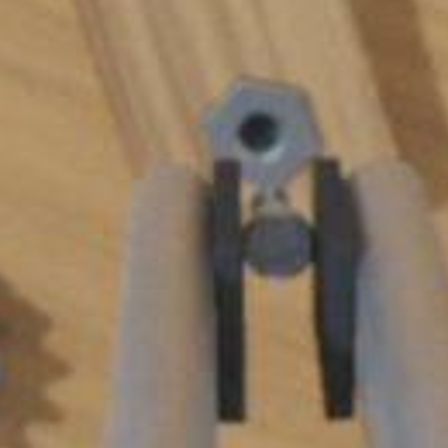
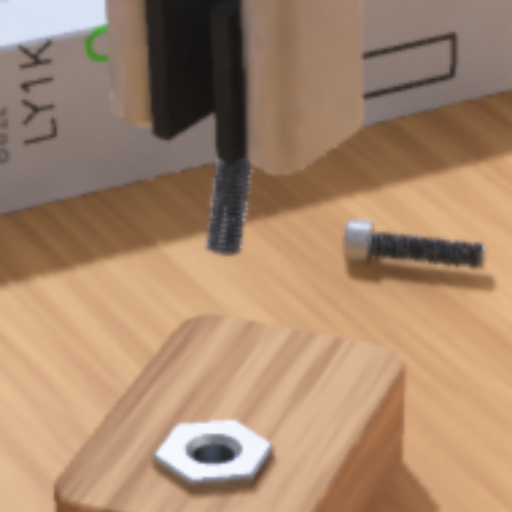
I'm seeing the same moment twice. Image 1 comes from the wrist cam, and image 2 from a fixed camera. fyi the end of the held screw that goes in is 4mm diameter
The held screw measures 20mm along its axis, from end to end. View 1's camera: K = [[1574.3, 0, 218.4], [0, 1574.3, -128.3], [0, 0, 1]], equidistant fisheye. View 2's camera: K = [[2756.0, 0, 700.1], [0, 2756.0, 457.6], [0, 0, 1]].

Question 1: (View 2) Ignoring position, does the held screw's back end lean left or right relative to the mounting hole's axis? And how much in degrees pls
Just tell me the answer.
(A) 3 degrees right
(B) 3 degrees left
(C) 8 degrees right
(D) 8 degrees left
C

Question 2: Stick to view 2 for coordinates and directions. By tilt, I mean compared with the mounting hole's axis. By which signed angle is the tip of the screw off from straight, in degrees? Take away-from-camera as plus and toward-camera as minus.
-9°

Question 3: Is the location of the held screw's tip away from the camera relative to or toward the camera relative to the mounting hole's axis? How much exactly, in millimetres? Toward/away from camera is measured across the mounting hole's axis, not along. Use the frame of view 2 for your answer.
away, 1.4 mm

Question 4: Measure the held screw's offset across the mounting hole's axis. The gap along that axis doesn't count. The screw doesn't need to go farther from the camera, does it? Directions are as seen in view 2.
No, it doesn't.

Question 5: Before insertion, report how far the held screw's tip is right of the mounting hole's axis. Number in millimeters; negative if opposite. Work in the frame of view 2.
1.3

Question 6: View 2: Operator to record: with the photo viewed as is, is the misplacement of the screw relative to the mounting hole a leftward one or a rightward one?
Rightward
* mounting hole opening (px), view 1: (259, 136)
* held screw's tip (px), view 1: (269, 205)
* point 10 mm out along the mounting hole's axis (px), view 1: (262, 167)
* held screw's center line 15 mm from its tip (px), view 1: (276, 235)
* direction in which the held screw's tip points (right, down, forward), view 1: [-0.01, 0.04, 1.00]
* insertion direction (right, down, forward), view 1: [-0.01, -0.17, 0.98]
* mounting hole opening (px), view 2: (213, 448)
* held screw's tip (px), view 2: (223, 249)
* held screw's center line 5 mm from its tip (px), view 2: (228, 207)
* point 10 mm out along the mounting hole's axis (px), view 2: (212, 375)
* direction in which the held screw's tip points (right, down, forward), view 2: [-0.19, 0.91, 0.38]
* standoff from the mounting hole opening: 25.4 mm
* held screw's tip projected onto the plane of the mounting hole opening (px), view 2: (224, 442)
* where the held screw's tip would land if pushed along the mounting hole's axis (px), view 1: (261, 120)

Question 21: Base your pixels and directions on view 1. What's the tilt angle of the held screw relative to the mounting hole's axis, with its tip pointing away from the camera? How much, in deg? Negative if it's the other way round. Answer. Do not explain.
12

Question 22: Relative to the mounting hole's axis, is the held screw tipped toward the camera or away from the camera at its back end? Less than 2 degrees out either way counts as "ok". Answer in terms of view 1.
toward
